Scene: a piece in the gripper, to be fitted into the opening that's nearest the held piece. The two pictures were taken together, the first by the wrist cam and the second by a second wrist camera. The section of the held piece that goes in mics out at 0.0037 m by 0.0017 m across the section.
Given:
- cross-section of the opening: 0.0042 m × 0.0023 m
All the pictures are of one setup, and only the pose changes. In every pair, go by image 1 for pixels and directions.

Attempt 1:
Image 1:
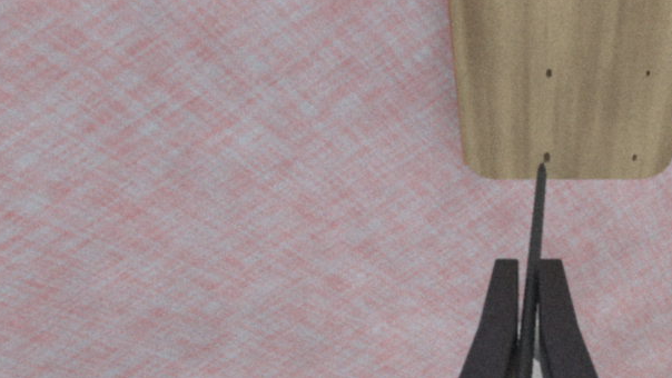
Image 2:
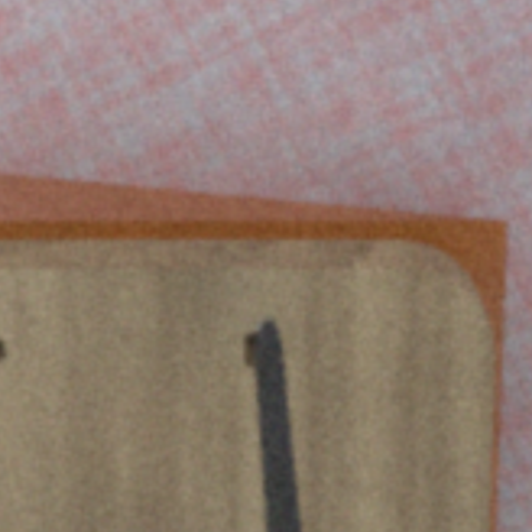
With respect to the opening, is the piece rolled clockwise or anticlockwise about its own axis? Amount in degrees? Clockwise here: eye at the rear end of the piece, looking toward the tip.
0°

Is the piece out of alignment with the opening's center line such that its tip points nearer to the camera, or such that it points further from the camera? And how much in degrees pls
Further, 11°

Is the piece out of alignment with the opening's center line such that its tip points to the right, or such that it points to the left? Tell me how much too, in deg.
Right, 4°

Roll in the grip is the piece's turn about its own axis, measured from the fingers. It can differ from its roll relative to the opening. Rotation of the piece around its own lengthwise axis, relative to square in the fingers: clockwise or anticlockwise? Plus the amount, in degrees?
0°

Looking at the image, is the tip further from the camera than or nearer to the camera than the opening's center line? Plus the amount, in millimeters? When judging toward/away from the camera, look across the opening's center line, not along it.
Further, 3.0 mm

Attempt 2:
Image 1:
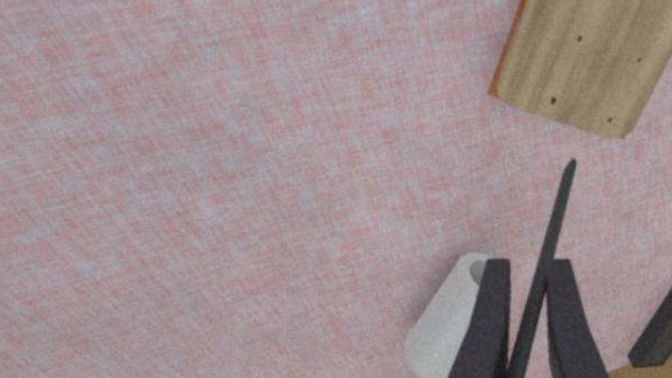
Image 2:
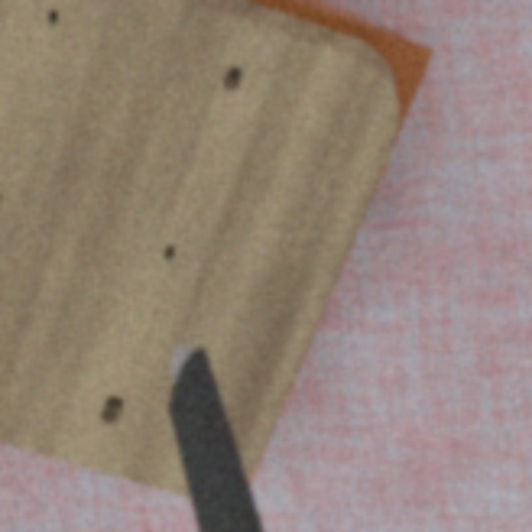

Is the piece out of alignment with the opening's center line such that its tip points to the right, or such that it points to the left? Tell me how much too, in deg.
Right, 13°

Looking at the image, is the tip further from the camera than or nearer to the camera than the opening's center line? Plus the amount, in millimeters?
Nearer, 8.6 mm

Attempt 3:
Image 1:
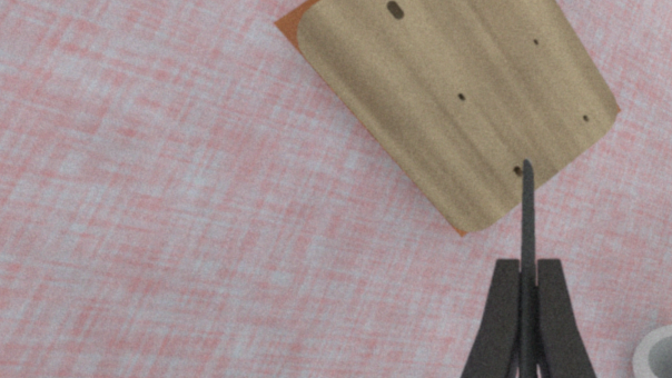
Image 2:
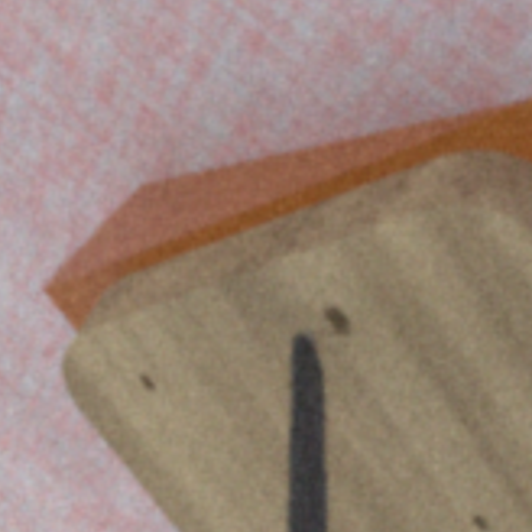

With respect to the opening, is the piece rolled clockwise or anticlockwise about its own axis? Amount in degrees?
Clockwise, 20°

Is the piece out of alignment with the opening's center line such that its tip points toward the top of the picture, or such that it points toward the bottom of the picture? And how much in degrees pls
Up, 11°

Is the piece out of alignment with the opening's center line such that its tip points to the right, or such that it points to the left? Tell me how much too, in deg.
Right, 17°

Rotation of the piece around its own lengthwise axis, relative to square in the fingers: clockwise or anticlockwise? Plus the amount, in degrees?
Anticlockwise, 12°

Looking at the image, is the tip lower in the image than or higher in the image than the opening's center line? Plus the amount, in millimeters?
Higher, 3.4 mm

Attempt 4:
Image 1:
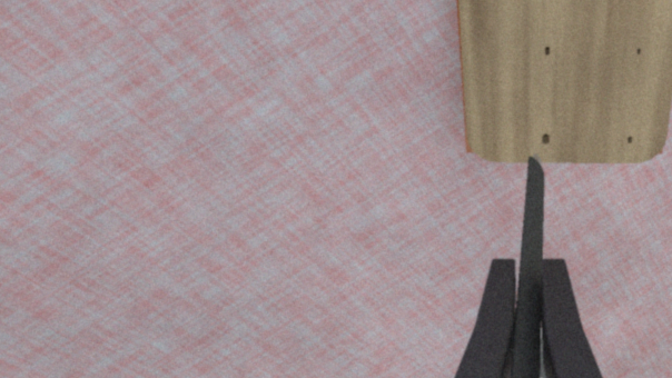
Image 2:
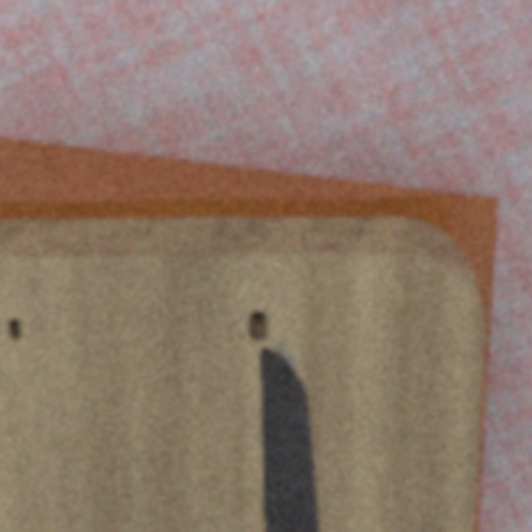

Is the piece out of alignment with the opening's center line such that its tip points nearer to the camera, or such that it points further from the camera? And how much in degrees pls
Nearer, 1°

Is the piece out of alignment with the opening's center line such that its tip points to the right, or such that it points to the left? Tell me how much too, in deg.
Right, 2°

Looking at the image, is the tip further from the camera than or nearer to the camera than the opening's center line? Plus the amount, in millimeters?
Further, 1.6 mm

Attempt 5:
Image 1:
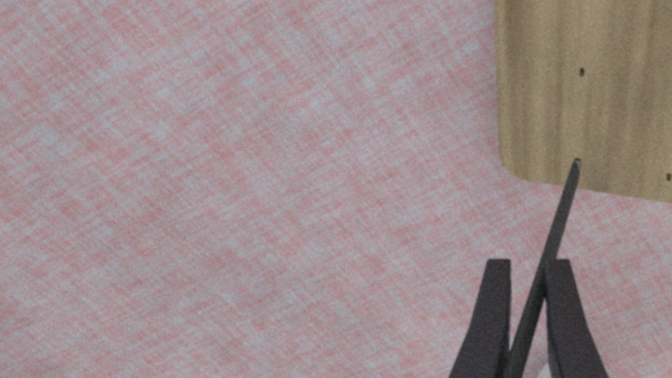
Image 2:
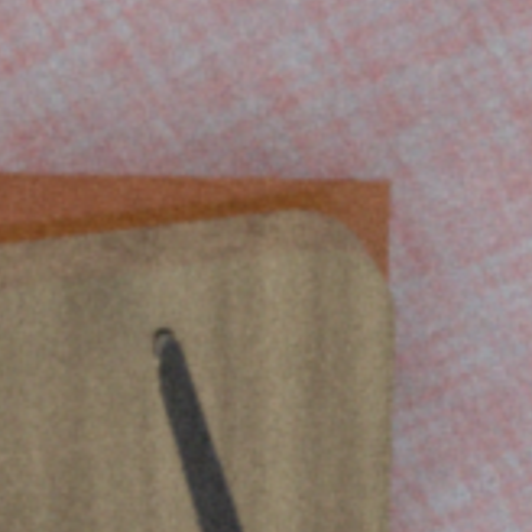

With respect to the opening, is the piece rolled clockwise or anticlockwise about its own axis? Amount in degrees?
0°

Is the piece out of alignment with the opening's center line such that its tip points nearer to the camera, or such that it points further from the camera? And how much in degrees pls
0°

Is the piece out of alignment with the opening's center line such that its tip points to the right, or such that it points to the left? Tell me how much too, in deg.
0°

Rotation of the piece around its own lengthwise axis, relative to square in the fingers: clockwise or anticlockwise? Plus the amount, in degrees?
0°

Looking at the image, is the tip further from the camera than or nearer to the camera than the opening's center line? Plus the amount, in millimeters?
0.0 mm
